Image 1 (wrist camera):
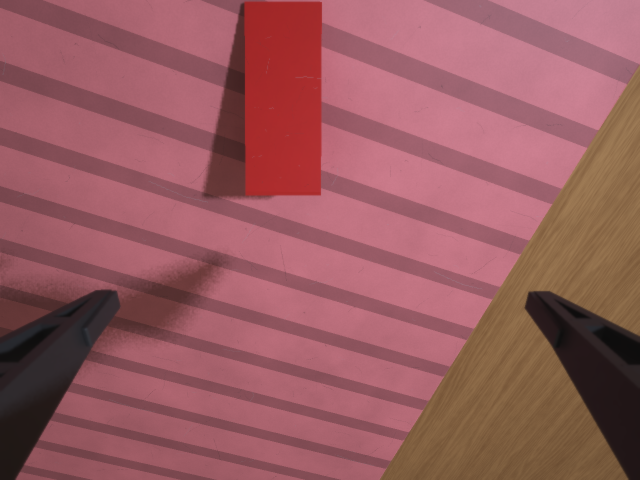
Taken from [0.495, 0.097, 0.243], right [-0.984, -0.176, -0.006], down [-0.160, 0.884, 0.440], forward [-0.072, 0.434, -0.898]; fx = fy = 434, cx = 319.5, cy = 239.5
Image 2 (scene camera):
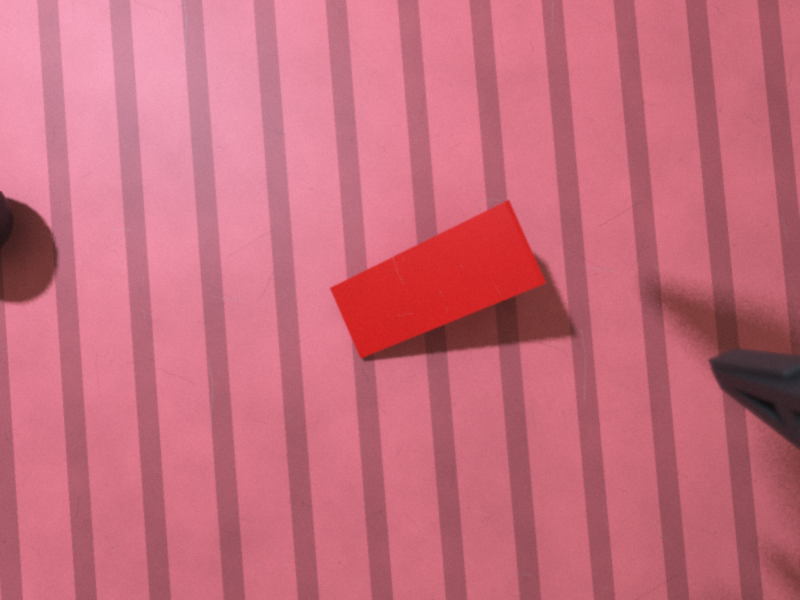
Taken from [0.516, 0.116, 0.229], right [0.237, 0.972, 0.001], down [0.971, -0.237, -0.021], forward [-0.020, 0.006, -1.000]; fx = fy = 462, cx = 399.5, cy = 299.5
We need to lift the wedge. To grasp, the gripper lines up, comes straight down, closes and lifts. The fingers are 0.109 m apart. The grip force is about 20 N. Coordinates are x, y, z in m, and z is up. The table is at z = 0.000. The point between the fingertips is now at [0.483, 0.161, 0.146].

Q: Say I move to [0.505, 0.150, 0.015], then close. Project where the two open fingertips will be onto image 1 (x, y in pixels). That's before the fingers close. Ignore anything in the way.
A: [181, 135] and [389, 135]

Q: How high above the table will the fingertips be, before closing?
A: 0.015 m

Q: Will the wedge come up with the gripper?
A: Yes.

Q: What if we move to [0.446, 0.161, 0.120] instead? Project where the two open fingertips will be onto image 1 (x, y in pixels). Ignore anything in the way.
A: [268, 271] and [601, 272]

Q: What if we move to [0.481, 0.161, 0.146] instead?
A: [126, 299] and [532, 300]

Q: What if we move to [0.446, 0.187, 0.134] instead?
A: [252, 360] and [588, 361]

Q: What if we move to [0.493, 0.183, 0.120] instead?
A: [122, 303] and [441, 304]

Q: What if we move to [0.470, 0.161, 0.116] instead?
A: [197, 253] and [525, 254]

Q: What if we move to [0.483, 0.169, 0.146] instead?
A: [120, 322] and [514, 323]
